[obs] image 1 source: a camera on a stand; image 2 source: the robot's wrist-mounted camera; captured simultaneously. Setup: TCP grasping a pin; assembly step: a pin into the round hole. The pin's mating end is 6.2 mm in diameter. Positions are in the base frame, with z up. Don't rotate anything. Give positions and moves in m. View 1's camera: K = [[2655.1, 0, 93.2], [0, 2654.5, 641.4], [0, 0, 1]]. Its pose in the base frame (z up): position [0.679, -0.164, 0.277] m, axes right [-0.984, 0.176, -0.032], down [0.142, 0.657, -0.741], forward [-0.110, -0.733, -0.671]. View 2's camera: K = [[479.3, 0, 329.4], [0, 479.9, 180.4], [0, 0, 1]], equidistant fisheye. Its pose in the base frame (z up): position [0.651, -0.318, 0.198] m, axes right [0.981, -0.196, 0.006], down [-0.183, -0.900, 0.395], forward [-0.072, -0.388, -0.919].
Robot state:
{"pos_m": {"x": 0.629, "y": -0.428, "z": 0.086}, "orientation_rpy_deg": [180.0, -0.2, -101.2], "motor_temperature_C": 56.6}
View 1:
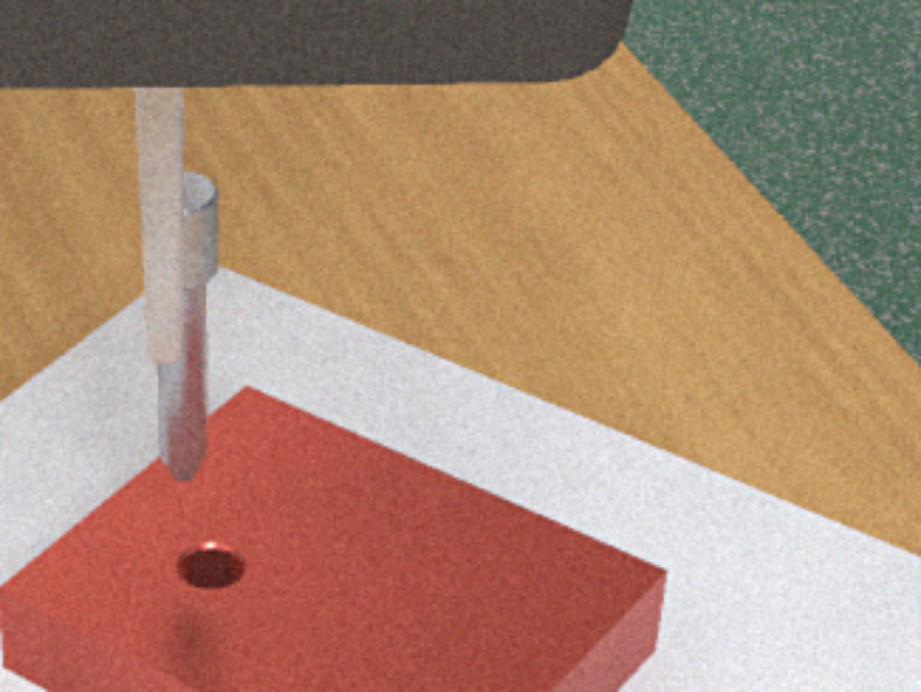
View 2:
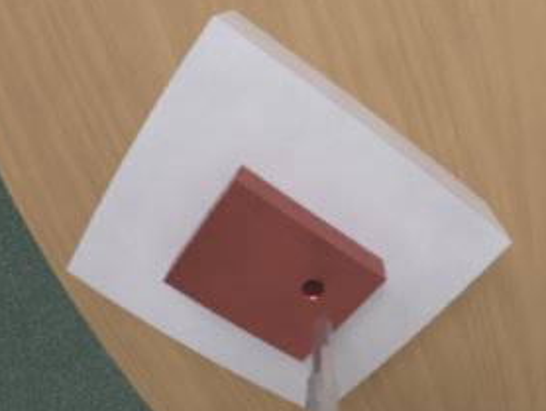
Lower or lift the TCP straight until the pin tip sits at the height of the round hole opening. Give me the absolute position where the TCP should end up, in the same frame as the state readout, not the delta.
{"x": 0.629, "y": -0.428, "z": 0.074}
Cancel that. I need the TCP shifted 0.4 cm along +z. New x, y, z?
{"x": 0.629, "y": -0.428, "z": 0.090}
